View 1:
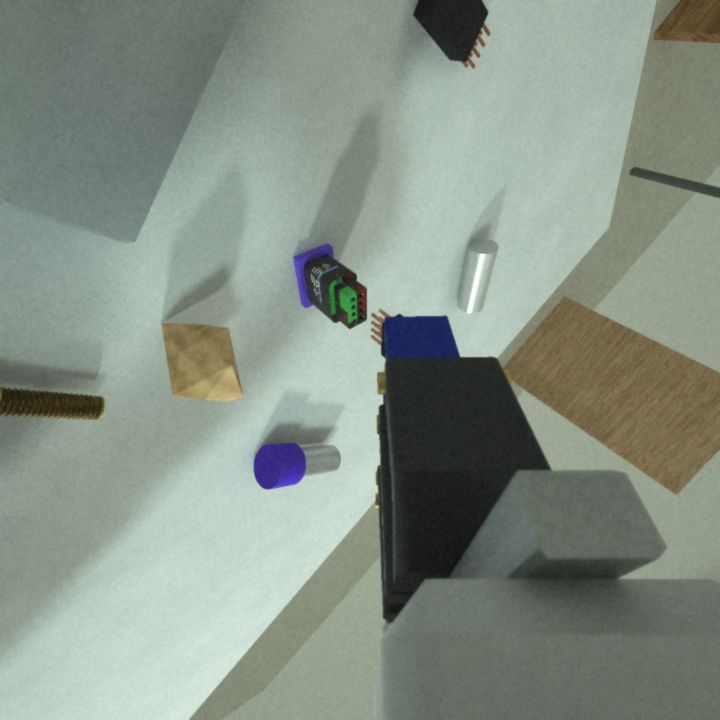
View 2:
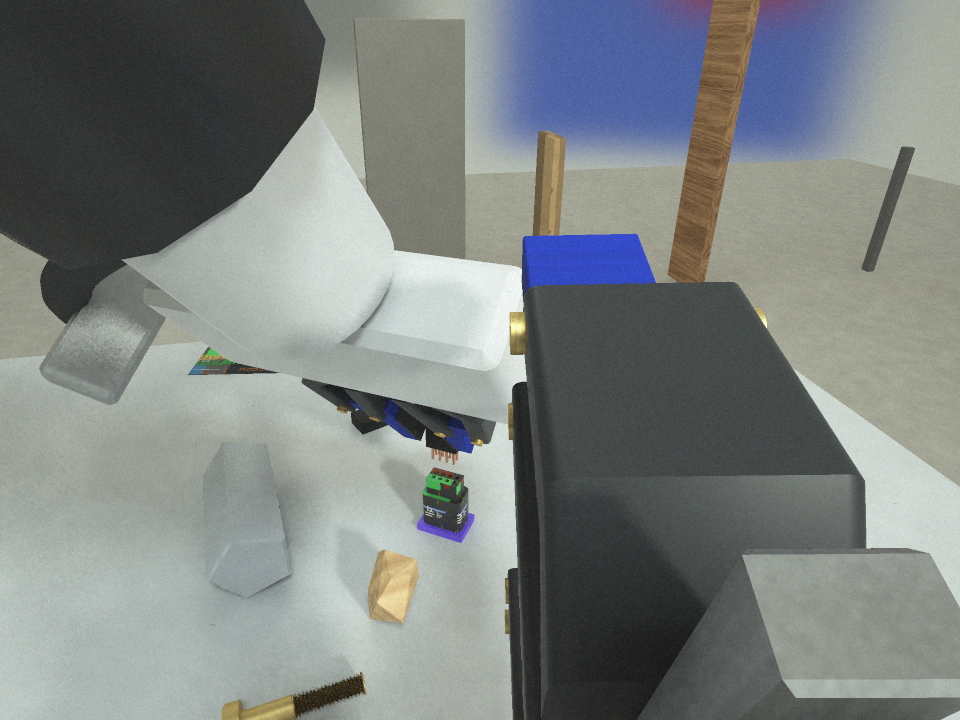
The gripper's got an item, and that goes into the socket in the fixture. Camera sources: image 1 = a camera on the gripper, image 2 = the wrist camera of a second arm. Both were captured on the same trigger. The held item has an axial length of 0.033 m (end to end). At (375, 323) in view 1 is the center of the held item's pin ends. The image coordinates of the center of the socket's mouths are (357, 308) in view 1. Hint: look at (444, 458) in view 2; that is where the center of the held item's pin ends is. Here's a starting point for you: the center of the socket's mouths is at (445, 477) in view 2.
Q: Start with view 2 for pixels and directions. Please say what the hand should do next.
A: It's lined up and straight, so slide it straight in.

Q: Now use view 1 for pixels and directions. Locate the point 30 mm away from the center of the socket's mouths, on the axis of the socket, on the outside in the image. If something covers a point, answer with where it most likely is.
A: (413, 352)

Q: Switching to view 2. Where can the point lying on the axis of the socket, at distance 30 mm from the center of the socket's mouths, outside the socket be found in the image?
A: (443, 424)

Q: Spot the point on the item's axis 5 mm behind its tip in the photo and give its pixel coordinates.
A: (444, 450)

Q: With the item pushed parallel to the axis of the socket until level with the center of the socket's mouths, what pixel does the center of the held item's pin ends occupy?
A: (445, 477)

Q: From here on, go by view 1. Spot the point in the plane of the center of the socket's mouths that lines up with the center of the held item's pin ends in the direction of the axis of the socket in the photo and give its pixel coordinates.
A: (357, 309)
